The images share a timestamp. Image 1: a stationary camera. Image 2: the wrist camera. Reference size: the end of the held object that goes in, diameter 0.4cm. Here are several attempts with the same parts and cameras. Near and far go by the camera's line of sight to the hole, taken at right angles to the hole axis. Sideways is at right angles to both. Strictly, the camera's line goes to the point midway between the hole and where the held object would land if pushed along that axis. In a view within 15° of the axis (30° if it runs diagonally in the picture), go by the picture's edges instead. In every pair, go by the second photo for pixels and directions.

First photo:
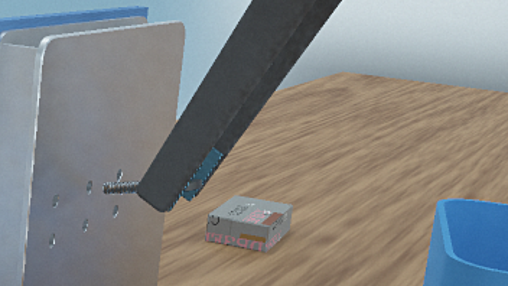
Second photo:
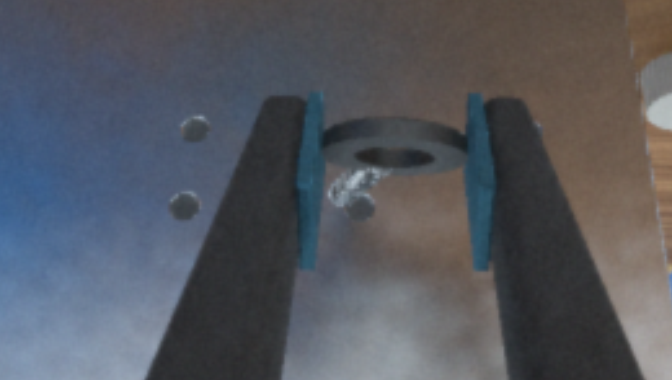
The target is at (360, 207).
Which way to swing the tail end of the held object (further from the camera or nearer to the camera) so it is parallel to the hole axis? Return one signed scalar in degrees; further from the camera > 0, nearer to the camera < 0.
+15
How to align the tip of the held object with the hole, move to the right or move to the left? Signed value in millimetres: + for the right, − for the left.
+2.6
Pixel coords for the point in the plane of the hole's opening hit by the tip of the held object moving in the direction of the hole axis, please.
(342, 207)
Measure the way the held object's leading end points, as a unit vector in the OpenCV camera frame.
[-0.30, 0.33, 0.90]

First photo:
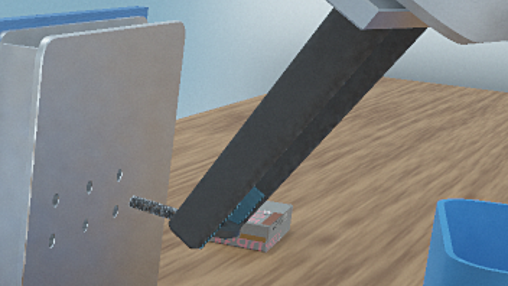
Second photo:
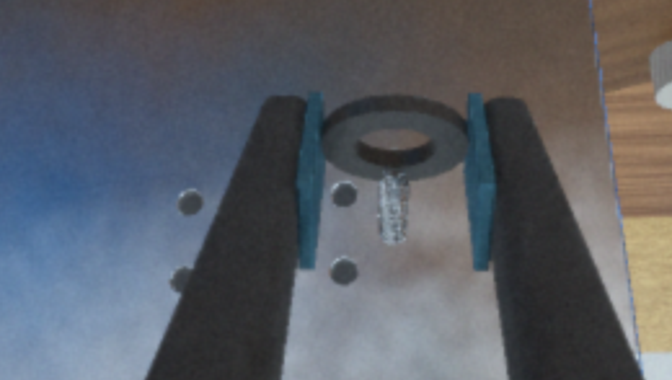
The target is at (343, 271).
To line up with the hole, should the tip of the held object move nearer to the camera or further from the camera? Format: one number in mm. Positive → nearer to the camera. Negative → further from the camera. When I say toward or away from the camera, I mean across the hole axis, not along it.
-3.4
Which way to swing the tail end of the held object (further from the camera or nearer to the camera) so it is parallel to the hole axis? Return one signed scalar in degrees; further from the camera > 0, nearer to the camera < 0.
-3
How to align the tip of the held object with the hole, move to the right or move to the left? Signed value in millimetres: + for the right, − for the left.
-8.8
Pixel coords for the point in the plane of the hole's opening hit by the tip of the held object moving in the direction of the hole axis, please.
(403, 270)
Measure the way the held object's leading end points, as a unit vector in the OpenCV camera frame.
[-0.02, 0.56, 0.83]

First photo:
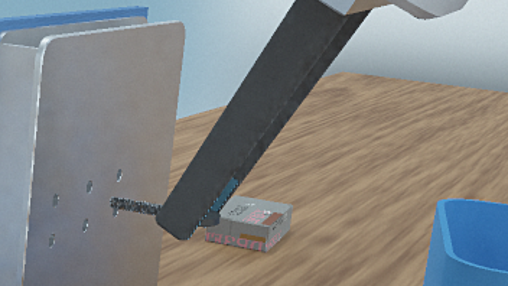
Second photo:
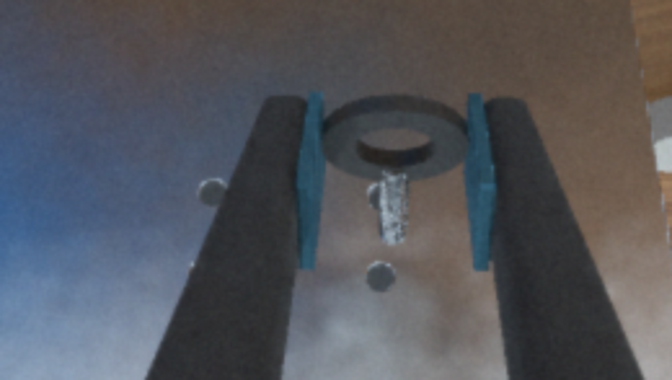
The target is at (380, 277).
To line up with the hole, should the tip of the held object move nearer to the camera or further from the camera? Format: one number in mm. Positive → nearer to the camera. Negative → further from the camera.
+3.3
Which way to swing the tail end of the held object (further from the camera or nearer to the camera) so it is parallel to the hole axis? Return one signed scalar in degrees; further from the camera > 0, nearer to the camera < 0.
+1
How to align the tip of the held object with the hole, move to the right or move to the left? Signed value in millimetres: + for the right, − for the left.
-1.1
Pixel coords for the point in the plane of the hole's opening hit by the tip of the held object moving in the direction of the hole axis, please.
(390, 256)
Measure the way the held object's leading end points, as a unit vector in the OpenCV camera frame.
[-0.02, 0.56, 0.83]

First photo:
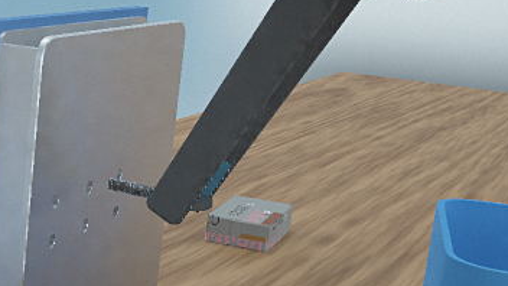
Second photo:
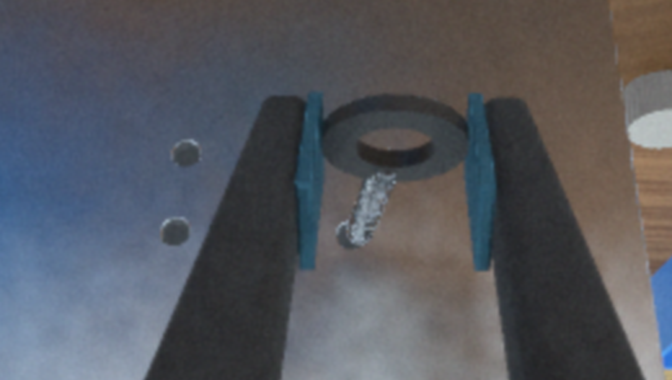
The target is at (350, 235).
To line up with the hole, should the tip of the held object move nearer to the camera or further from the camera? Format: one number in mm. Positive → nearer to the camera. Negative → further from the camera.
-2.7
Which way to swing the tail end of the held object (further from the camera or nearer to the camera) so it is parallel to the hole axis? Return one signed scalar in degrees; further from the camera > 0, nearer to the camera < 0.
0
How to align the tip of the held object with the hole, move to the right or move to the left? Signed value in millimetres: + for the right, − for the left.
-1.2
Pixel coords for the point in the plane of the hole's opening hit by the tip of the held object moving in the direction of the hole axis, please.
(358, 252)
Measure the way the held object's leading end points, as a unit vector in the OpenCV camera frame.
[-0.20, 0.55, 0.81]
